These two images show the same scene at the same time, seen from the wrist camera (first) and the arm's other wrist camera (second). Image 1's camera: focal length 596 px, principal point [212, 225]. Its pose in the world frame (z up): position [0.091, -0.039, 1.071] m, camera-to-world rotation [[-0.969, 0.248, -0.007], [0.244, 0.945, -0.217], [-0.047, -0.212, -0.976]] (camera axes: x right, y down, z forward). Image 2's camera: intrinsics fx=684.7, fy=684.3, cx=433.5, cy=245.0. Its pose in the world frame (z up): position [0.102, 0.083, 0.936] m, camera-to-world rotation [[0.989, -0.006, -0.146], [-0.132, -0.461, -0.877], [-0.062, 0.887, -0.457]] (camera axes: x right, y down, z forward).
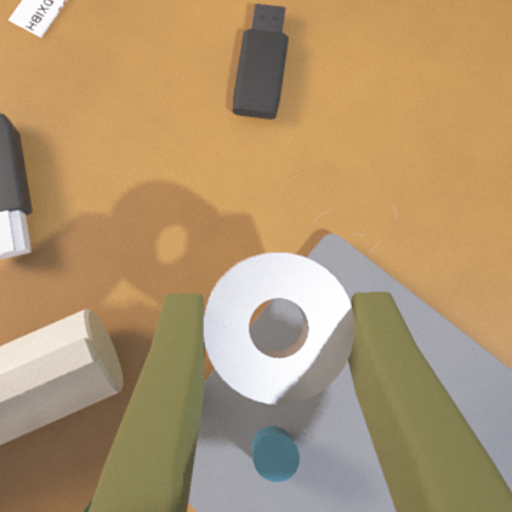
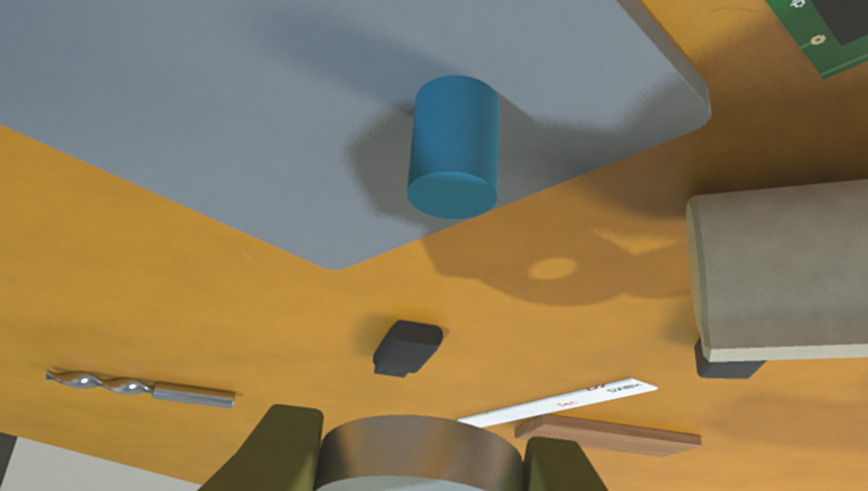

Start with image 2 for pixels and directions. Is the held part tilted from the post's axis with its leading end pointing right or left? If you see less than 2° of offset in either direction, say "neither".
neither
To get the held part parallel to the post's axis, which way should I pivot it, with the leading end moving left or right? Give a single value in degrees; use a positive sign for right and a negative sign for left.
-1
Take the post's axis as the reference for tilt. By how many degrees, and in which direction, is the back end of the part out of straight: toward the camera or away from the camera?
10°, toward the camera
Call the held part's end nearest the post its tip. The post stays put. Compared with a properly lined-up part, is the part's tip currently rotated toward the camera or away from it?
The tip is rotated 10° away from the camera.
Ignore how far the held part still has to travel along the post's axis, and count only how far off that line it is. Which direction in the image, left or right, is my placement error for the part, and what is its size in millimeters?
Left, 2.3 mm
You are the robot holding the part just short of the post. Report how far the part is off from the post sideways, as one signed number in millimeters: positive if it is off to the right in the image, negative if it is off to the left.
-2.3 mm
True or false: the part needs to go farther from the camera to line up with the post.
False
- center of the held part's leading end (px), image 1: [274, 322]
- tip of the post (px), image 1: [276, 457]
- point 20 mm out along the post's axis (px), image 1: [280, 470]
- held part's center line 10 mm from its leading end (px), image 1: [278, 328]
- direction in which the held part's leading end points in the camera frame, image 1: [0.01, 0.03, 1.00]
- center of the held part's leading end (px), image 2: [421, 456]
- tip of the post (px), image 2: [451, 196]
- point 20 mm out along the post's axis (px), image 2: [444, 317]
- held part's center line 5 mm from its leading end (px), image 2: [419, 483]
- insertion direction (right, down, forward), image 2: [0.06, -0.89, 0.46]
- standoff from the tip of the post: 32.5 mm
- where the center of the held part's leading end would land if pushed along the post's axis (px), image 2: [432, 293]
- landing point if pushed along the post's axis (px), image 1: [269, 328]
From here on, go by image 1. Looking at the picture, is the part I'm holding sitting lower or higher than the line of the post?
higher
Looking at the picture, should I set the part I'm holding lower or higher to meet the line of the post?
lower
